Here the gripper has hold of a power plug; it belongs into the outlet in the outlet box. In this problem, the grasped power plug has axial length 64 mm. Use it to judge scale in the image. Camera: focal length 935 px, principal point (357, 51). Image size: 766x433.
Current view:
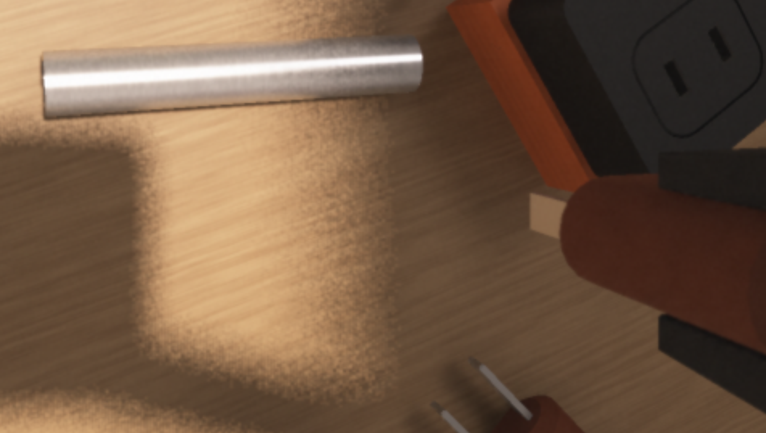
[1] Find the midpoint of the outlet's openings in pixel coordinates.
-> (699, 61)
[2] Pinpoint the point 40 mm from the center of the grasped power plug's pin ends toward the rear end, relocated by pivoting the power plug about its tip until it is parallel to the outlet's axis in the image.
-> (726, 253)
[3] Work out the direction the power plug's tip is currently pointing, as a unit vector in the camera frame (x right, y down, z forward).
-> [-0.31, 0.01, 0.95]
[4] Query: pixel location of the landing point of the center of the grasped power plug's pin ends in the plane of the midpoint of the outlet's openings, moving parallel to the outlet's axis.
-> (538, 201)
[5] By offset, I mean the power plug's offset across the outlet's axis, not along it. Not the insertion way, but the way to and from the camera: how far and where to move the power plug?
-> 33 mm farther from the camera
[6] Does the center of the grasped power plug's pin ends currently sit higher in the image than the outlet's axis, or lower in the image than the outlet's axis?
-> lower
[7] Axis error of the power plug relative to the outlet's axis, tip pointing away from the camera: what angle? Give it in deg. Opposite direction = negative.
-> +2
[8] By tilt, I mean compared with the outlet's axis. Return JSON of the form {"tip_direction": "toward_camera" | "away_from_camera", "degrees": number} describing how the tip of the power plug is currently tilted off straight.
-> {"tip_direction": "away_from_camera", "degrees": 2}
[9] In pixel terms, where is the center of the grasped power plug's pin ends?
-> (565, 208)
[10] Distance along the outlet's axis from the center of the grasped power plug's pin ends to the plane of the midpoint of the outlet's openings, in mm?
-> 9 mm
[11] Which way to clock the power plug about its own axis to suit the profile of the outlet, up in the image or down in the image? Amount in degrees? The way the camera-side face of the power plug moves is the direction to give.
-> down, 32°
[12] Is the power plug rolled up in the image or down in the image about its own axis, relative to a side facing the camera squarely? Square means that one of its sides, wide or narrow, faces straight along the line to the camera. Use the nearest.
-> down
